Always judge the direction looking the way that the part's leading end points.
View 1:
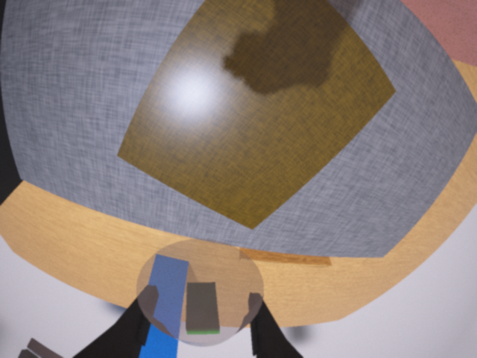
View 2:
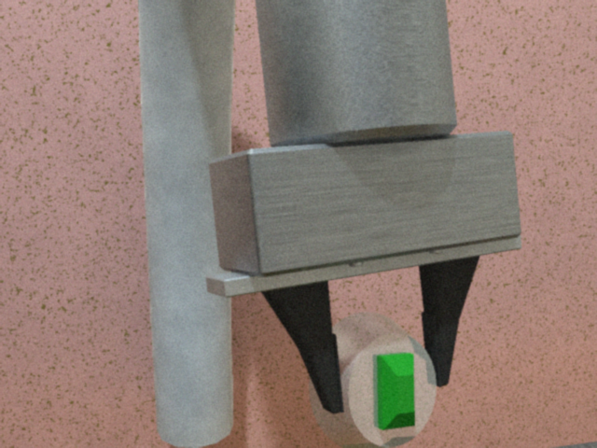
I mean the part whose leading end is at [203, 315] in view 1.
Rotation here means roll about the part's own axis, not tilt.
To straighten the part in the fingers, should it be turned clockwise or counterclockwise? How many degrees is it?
7° clockwise
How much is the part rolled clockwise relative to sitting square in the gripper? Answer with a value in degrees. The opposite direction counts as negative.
-7
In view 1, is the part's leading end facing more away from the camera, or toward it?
away
